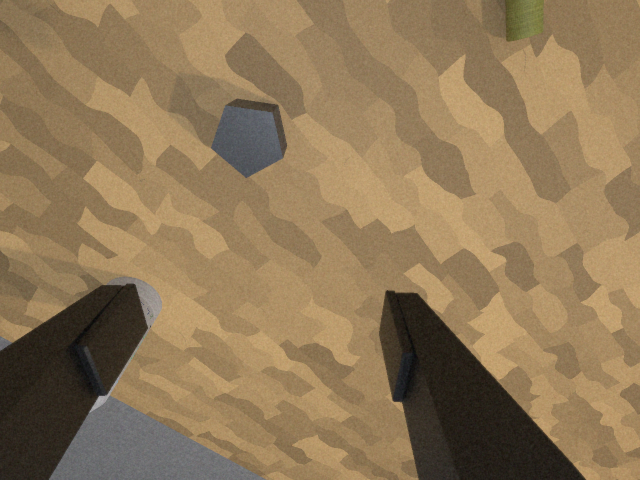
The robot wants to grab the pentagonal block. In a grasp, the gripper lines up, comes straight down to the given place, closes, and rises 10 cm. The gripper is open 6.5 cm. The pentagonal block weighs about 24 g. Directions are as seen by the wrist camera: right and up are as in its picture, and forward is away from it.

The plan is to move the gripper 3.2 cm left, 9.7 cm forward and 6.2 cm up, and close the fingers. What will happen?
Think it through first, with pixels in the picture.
Open fingertips: (176, 160) and (293, 164)
Their height above the table: 2.4 cm
Way in: clear.
The fingers overlap it by 0.3 cm from their tips.
Width at the pads: 3.3 cm
Once gripped, the pads press on it about 20° from head-on.
Weight: about 24 g
Center of mass: (252, 135), 1.1 cm horizontally from the middle of where it's gripped
The pads can hold that.
Answer: It's held firmly, and lifts cleanly.

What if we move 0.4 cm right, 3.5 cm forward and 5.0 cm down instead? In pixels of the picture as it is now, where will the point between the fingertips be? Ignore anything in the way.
(288, 424)

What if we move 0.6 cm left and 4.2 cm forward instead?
(264, 287)

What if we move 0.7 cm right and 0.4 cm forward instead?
(288, 306)

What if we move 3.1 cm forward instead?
(277, 291)
